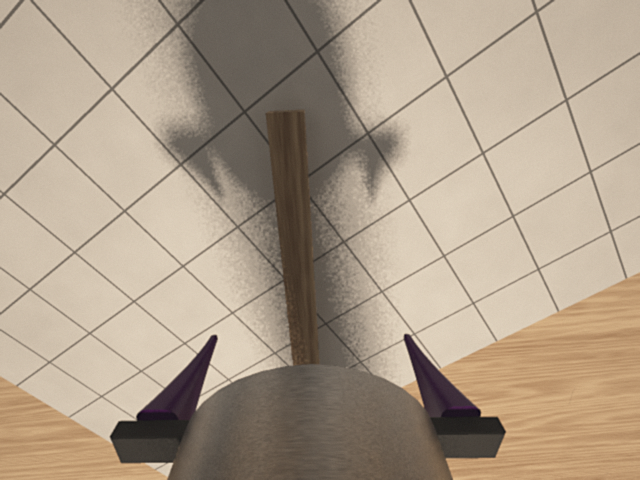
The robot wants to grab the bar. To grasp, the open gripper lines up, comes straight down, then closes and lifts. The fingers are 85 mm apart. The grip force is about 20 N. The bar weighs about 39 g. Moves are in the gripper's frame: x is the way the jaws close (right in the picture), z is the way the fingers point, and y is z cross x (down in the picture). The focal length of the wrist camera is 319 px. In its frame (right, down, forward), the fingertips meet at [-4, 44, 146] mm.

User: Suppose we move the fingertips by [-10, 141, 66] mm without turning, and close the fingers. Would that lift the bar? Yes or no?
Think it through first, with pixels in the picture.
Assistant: Open fingertips: [247, 411] and [350, 410]
Their height above the table: 4 mm
Way in: clear.
The fingers overlap it by 10 mm from their tips.
Width at the pads: 18 mm
Once gripped, the pads press on it head-on.
Weight: about 39 g
Center of mass: [301, 302], 113 mm horizontally from the middle of where it's gripped
The pads can hold that.
Answer: Yes

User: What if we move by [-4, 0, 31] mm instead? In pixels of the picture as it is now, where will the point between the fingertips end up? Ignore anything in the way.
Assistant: [303, 296]

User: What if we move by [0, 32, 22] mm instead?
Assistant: [311, 352]

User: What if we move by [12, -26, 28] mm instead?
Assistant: [335, 256]

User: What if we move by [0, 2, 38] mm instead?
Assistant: [311, 293]
